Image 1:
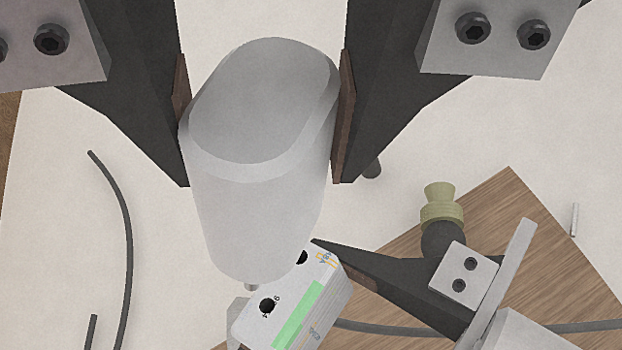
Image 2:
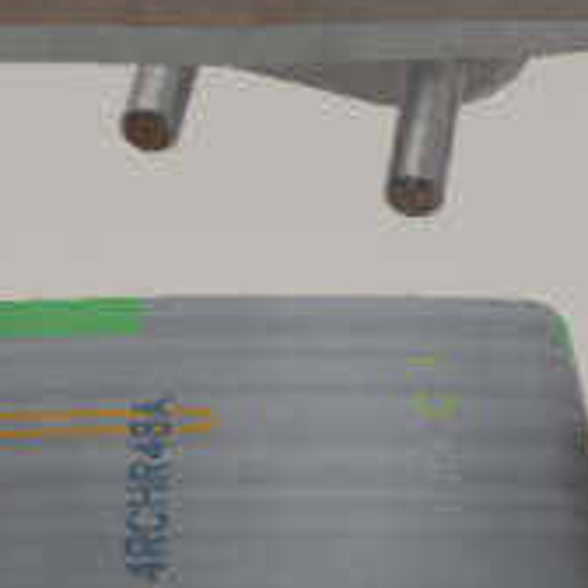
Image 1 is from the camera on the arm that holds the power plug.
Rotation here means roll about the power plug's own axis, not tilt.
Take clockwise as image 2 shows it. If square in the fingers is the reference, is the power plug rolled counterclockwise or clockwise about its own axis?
counterclockwise
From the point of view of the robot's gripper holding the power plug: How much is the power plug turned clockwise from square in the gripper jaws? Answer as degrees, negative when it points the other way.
26
